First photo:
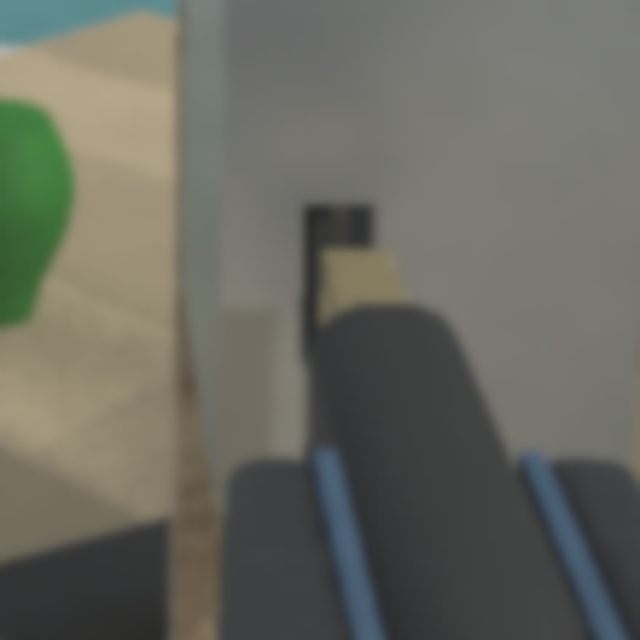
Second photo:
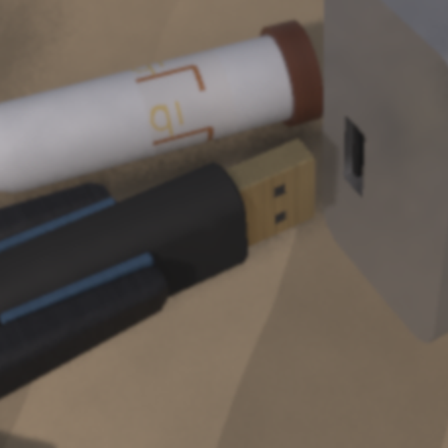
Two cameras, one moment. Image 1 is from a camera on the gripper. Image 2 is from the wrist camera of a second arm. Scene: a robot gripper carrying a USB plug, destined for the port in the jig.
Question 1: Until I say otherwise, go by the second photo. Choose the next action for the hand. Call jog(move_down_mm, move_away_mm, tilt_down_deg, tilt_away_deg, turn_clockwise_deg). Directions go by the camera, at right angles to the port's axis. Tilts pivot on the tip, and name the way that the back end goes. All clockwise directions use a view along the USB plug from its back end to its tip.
jog(0.0, 0.1, 0, 0, 0)
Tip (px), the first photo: (353, 334)
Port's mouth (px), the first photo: (337, 287)
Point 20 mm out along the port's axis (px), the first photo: (381, 422)
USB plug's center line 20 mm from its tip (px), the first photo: (402, 485)
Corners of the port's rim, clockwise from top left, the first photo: (303, 202), (376, 202), (371, 370), (299, 371)
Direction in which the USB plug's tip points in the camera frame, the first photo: [-0.02, -0.21, 0.98]
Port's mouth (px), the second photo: (354, 157)
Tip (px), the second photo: (307, 178)
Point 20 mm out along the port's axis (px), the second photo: (229, 212)
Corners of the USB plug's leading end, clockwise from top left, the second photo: (298, 137), (315, 157), (315, 217), (299, 197)
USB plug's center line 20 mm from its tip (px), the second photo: (178, 235)
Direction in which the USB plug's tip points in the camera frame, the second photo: [0.86, -0.39, 0.34]
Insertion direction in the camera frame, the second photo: [0.86, -0.39, 0.34]
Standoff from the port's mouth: 8 mm
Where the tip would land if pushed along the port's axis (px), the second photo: (354, 157)
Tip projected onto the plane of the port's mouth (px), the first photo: (338, 286)
